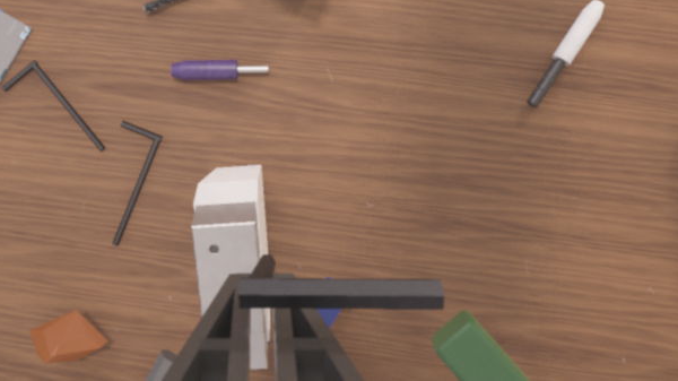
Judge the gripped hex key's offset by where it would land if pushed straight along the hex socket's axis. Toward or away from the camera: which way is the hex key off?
Toward the camera
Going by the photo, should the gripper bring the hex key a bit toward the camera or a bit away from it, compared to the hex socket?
A bit away from the camera, 44 mm.
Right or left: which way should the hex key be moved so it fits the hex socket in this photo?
left
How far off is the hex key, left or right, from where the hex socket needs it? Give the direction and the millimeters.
15 mm right
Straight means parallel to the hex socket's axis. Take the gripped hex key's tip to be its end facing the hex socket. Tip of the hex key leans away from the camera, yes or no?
Yes
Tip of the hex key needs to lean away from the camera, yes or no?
No
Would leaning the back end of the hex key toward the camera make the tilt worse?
Yes
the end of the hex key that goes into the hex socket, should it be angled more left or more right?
left
